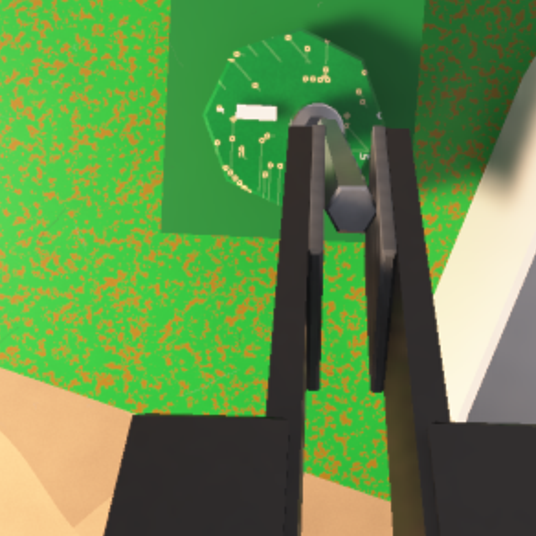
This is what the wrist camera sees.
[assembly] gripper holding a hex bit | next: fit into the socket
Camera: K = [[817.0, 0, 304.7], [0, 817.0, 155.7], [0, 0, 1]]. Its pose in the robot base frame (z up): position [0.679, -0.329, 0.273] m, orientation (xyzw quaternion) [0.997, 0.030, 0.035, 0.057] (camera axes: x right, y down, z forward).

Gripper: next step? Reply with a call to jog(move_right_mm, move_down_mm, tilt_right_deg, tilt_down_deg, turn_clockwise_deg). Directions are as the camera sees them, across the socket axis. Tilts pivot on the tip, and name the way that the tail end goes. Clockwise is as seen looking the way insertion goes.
jog(-1.3, 0.7, 3, -1, 2)
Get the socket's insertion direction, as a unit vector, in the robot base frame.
[0.00, 0.00, -1.00]
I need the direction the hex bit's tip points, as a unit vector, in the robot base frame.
[0.06, 0.03, -1.00]
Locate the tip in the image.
[327, 131]
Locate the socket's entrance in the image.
[317, 130]
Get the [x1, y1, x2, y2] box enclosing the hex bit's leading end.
[313, 118, 341, 144]
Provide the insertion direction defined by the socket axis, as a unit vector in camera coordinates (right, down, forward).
[-0.07, -0.12, 0.99]
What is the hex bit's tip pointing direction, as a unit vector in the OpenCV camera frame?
[-0.01, -0.14, 0.99]
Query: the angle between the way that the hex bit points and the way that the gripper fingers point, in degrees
27
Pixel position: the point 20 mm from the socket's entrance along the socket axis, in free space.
[325, 138]
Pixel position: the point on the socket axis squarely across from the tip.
[321, 134]
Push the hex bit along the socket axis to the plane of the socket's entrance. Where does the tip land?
[323, 127]
